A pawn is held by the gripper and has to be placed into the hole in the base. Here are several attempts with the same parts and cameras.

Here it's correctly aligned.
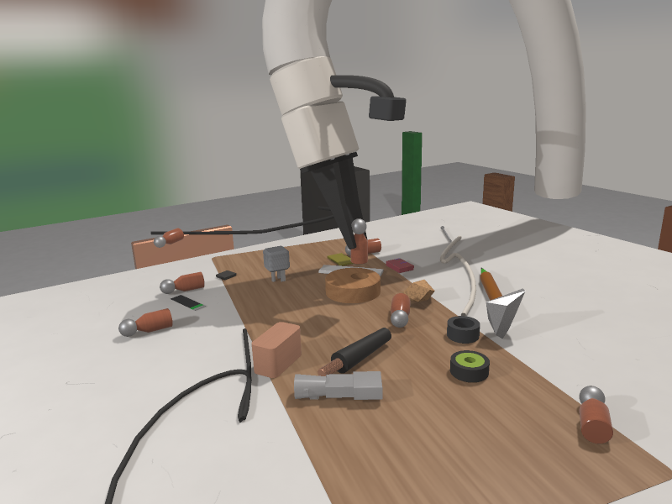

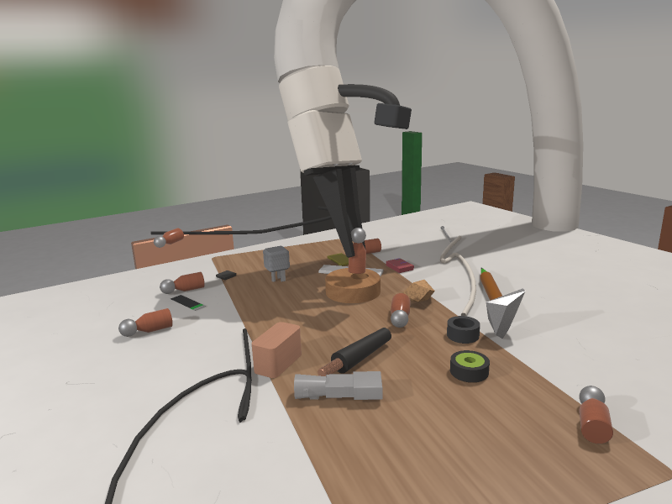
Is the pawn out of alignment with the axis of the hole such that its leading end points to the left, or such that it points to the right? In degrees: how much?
3 deg left

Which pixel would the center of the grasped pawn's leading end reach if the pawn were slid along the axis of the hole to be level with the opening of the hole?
(357, 280)
